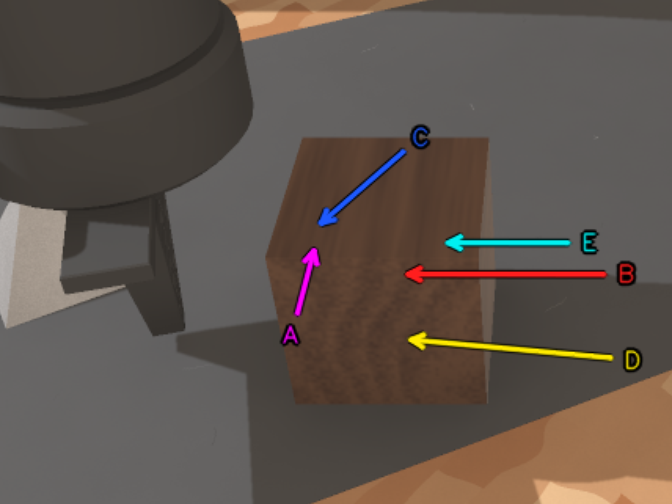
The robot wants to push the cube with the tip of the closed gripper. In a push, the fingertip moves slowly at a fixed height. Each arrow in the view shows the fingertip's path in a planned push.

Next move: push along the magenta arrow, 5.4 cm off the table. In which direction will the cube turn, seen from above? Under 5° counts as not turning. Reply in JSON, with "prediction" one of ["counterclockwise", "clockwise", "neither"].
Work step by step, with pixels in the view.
The push goes from [297, 313] to [314, 250].
In the view, it goes mostly up.
The center of mass is at [393, 269]. Projected to the push's height, it's at [386, 210].
The push's line passes left of the center of mass.
Pushing up, left of the center of mass, turns it clockwise.
Answer: {"prediction": "clockwise"}
